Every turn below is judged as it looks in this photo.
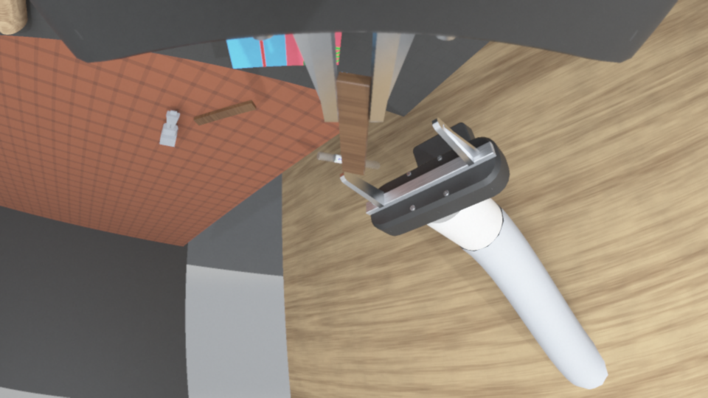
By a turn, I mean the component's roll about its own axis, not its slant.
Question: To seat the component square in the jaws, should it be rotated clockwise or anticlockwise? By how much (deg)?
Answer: Anticlockwise, 12 degrees
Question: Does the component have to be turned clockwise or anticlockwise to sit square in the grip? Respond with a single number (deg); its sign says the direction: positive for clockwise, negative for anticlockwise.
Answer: -12
